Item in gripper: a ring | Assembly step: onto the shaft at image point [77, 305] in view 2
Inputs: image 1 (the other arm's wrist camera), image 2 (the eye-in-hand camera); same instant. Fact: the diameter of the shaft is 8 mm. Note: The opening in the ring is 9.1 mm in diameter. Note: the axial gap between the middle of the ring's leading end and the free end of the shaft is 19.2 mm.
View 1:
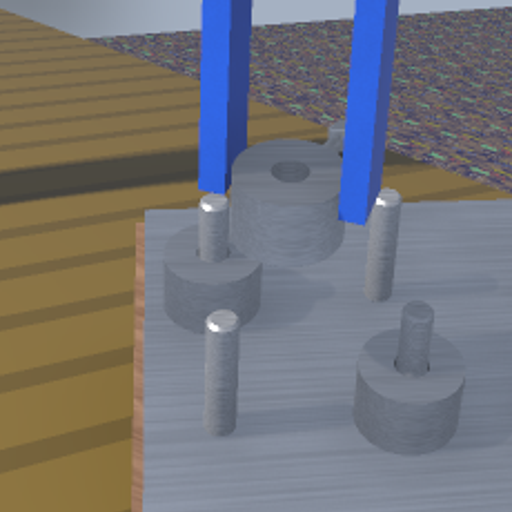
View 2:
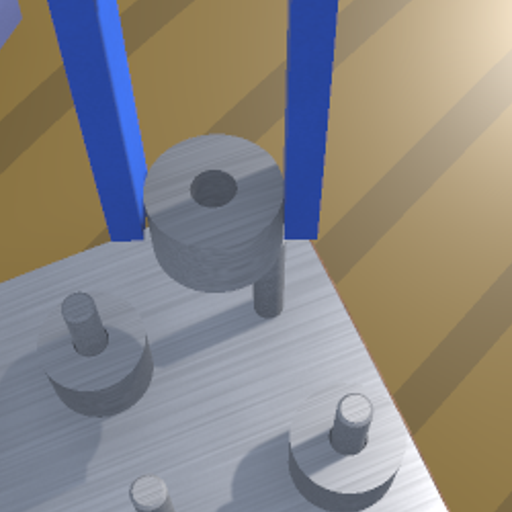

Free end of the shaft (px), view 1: [418, 309]
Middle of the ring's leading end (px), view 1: [287, 231]
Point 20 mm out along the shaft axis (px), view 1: [426, 244]
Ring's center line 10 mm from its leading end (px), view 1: [289, 197]
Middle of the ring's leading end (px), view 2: [217, 237]
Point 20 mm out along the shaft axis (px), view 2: [59, 260]
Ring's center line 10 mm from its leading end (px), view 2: [215, 210]
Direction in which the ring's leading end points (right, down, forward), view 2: [0.00, 0.37, 0.93]
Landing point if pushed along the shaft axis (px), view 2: [221, 282]
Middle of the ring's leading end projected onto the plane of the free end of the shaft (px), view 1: [283, 294]

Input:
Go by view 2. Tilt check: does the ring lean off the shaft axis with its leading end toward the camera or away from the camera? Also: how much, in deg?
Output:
0°

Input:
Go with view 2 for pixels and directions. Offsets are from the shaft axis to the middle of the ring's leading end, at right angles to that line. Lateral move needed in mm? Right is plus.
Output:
-33.3 mm
